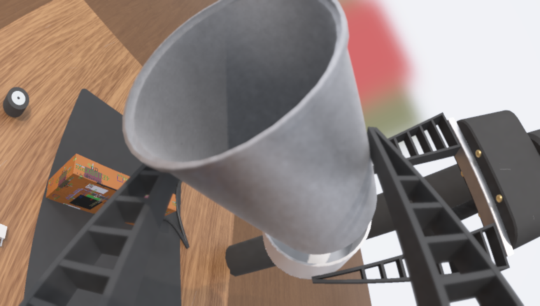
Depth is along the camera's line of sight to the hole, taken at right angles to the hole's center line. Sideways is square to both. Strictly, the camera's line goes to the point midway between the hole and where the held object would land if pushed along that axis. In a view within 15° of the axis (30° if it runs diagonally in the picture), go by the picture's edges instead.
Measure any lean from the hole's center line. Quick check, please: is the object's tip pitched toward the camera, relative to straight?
No
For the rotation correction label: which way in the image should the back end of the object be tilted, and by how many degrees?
Right, 21°
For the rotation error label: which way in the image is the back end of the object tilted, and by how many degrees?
Left, 21°
